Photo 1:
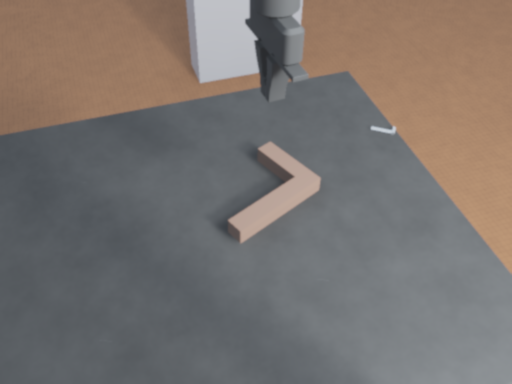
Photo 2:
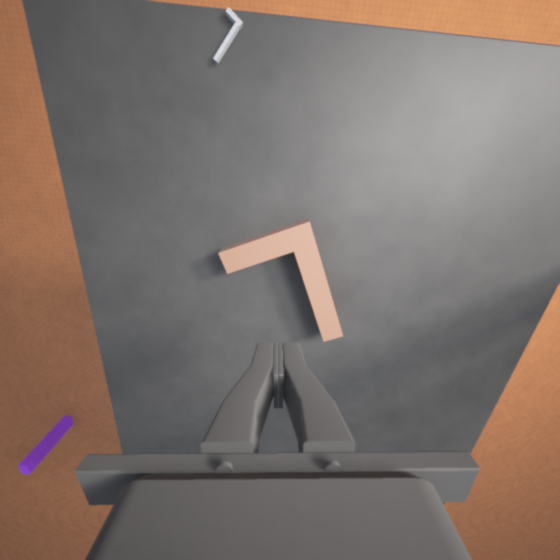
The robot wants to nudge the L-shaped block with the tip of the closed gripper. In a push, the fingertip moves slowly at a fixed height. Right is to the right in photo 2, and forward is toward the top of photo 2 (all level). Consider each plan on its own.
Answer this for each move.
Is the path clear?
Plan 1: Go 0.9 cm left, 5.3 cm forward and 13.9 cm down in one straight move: No
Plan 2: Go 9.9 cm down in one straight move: Yes
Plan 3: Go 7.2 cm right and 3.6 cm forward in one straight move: Yes
